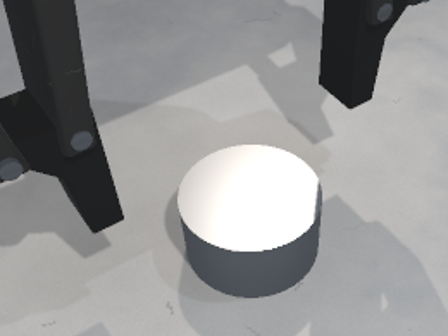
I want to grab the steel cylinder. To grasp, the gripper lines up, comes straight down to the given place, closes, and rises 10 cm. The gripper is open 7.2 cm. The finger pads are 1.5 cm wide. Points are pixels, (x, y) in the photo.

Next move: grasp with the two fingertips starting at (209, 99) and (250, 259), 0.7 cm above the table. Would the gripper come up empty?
Yes
